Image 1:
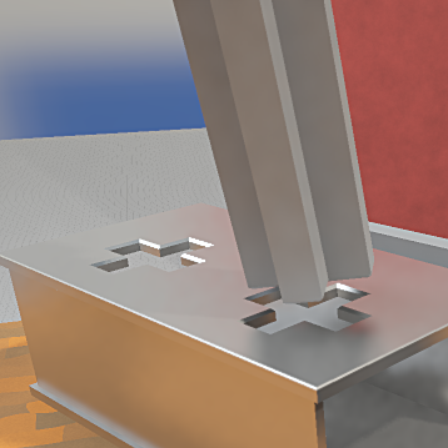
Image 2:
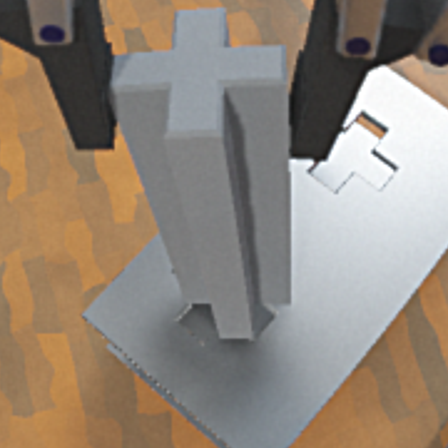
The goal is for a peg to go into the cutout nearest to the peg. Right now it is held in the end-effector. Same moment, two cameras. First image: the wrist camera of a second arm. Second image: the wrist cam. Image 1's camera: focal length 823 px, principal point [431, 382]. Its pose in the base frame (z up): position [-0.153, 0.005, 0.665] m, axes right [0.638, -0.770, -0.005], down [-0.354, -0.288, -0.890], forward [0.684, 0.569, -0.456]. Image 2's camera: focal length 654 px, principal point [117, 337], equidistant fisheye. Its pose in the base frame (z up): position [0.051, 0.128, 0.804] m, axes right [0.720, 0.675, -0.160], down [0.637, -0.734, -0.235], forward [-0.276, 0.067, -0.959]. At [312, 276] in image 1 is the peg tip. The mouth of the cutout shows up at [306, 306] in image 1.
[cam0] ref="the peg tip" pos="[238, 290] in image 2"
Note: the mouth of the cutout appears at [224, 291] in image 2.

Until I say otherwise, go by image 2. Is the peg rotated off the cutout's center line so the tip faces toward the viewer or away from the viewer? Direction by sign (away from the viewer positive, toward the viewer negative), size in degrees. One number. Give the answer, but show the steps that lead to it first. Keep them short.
If it were straight, the peg would be seen about 18° from end-on
It's seen about 25° from end-on
Its rear end leans 25 - 18 = 7° away from the viewer, so its tip points toward the viewer
Answer: -7

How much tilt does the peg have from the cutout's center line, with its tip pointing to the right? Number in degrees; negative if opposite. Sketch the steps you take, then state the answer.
Tip at [238, 290]
50 mm back along its center line: [226, 220]
If it were straight, that would be at [241, 237]
The difference has a component of 15.1 px to the left
At about 3.46 px/mm, that's 15.1 / 3.46 = 4.4 mm
Its rear end leans asin(4.4 / 50) = 5° that way, so its tip points to the right
Answer: 5

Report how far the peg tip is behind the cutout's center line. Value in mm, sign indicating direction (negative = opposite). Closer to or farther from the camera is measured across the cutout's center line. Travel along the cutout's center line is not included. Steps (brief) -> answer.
Image 2: tip at [238, 290], cutout at [224, 291]
Image 1: tip at [312, 276], cutout at [306, 306]
Let g be the gap along the axis, d the offset away from image 2's camera, and s the offset to the right in image 2
s ≈ 5.3 mm
In image 2 it looks 0.4 mm out along the axis: 0.3 g + 0.95 d - 0.03 s = 0.4
In image 1 it looks 9.1 mm out along the axis: 0.93 g + 0.06 d + 0.36 s = 9.1
Solving: g = 7.9 mm, d = -1.9 mm
Answer: -1.9
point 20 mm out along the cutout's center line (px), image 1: [301, 243]
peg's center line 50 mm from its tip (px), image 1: [277, 110]
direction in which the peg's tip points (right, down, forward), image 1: [0.12, 0.84, 0.53]
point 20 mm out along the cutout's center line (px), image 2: [224, 274]
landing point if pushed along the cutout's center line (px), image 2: [238, 297]
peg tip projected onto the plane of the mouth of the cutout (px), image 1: [314, 300]

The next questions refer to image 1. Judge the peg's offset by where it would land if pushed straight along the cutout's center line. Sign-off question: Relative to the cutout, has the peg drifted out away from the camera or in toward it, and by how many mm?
Out away from the camera, 4.9 mm

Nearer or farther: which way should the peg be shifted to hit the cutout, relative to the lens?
Nearer
